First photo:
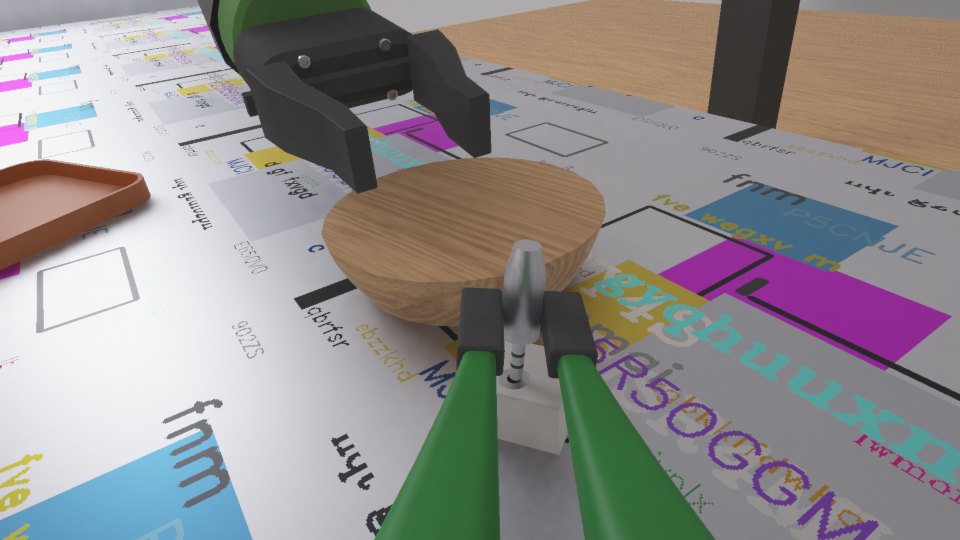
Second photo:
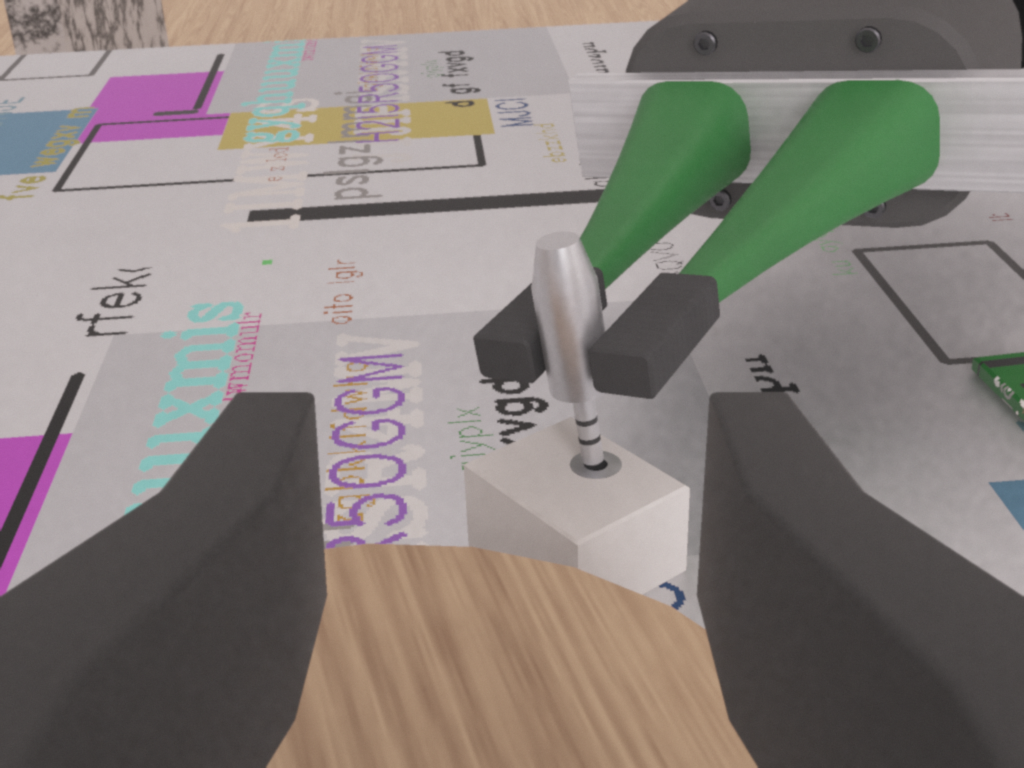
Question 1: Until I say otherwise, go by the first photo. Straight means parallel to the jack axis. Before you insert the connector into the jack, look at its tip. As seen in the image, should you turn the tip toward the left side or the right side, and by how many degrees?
The right side, 7 degrees
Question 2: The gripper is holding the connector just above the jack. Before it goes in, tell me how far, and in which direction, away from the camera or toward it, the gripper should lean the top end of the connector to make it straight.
4 degrees, toward the camera
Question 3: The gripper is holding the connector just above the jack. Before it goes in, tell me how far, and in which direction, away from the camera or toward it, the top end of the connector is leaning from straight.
4 degrees, away from the camera
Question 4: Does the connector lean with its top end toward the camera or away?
away
